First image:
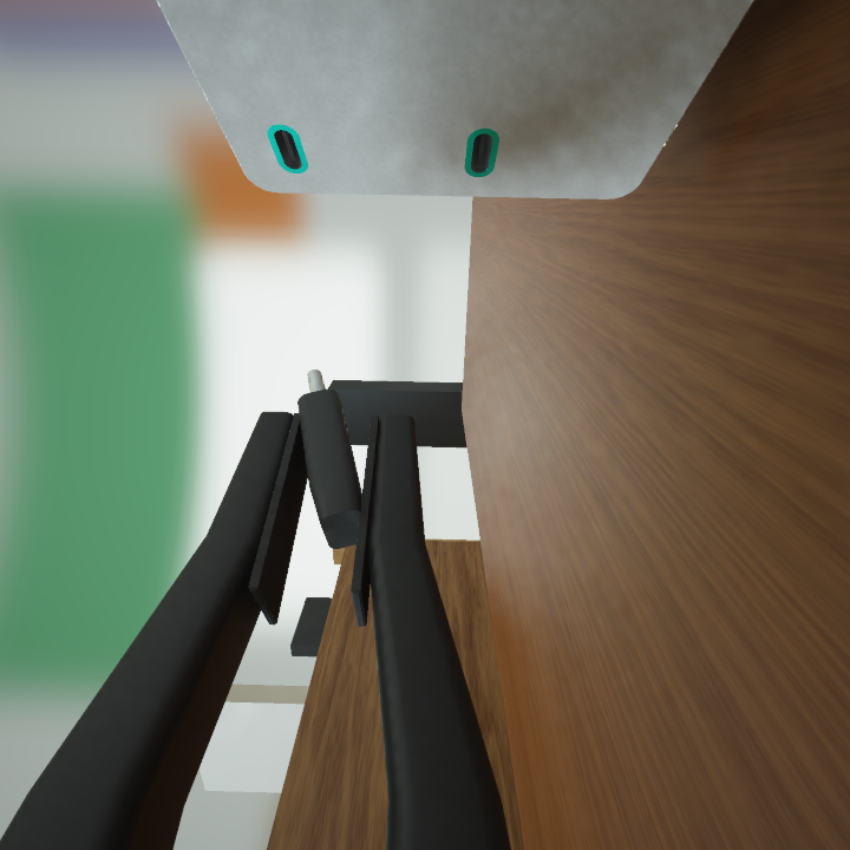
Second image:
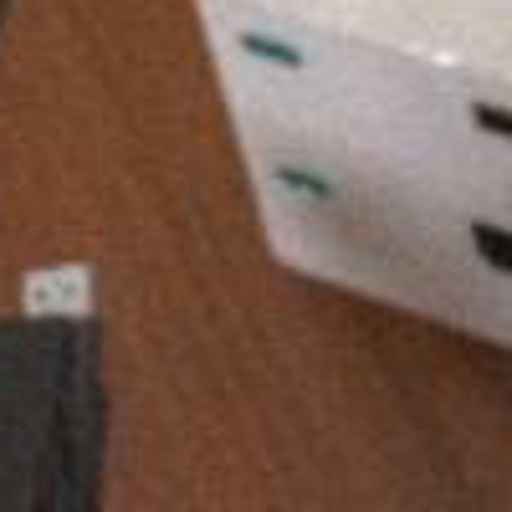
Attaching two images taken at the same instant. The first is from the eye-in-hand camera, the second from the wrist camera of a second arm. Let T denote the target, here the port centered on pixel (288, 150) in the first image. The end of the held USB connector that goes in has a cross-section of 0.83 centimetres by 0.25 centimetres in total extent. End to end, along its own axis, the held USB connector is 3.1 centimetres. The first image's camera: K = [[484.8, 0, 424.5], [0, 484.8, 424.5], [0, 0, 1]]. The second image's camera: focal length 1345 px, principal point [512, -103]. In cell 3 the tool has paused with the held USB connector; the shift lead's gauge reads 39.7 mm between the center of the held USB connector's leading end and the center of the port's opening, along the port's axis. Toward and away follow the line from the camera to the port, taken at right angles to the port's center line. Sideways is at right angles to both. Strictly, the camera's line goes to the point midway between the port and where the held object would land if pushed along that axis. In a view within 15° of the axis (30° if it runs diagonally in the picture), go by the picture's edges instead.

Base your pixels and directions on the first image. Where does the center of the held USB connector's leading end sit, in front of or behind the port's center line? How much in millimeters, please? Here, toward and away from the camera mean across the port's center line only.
behind, 9 mm

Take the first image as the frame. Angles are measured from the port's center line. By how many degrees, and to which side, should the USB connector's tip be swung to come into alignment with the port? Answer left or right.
8 degrees, right

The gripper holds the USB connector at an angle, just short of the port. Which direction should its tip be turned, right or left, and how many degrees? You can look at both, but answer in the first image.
Right, 8 degrees

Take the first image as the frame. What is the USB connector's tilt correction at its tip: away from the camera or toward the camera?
The tip needs 34° toward the camera.

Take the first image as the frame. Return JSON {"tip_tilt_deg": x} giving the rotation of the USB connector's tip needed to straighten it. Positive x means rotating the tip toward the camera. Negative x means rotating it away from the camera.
{"tip_tilt_deg": 34}

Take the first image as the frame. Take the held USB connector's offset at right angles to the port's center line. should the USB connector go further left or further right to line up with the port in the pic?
further left

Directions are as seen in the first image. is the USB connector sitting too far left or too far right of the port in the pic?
too far right
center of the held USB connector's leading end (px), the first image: [317, 386]
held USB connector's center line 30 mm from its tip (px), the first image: [343, 526]
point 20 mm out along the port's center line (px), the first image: [278, 253]
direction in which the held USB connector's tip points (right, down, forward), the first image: [-0.27, -0.70, 0.66]
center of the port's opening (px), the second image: [270, 49]
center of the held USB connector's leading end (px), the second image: [57, 271]
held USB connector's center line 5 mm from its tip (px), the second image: [57, 309]
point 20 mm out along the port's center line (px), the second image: [197, 155]
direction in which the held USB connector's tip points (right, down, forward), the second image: [-0.15, -0.86, 0.49]
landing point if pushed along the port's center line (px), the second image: [215, 54]
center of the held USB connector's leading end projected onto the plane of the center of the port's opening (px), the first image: [332, 192]
